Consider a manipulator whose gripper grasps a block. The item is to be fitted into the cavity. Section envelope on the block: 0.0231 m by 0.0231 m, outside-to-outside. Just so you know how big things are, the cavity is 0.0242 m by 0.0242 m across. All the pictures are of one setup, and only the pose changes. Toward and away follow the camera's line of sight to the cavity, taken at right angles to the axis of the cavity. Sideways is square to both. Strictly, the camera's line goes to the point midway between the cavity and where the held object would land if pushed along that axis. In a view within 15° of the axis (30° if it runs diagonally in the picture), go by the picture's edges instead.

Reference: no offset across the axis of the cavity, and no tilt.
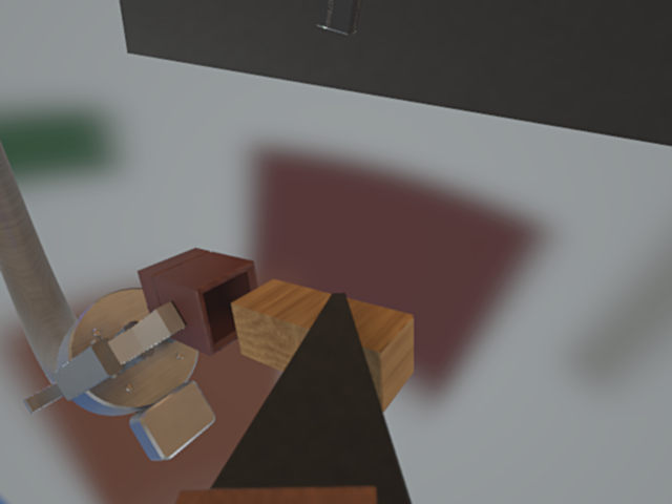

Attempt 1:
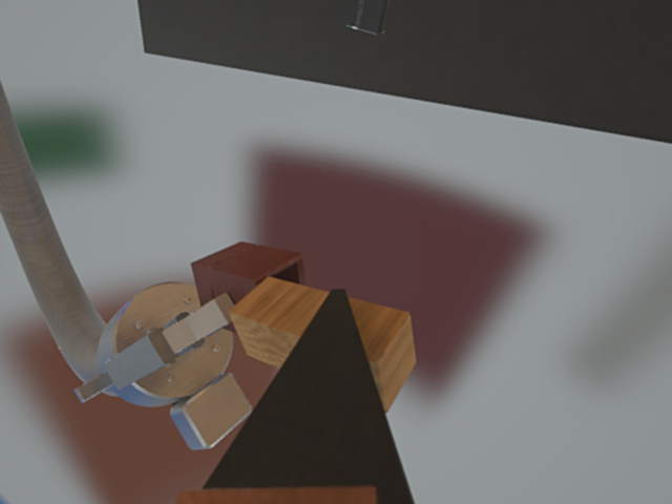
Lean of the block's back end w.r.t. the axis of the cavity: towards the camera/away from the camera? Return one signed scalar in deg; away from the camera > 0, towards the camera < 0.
0
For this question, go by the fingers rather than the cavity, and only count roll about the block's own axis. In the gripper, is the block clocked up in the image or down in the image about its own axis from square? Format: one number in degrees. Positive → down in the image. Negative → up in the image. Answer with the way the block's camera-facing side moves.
12
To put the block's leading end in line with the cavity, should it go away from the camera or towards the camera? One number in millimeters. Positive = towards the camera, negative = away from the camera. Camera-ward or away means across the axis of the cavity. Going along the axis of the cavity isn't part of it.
-15

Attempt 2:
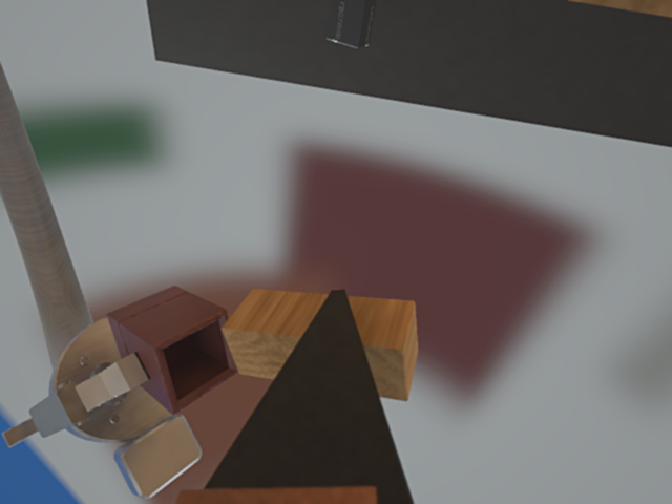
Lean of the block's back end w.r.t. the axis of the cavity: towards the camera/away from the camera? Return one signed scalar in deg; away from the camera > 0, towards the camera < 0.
12
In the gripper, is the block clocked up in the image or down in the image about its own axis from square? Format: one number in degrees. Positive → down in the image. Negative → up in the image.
10

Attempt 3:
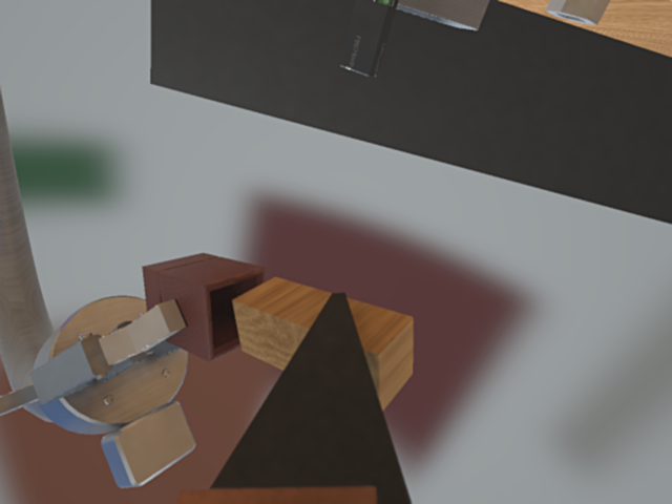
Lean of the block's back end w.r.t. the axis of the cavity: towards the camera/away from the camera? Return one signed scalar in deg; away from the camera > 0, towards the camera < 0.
-1
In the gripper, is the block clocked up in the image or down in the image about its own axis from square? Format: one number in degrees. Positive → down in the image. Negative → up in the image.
0
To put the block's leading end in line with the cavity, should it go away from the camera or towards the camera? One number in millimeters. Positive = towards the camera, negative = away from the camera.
5
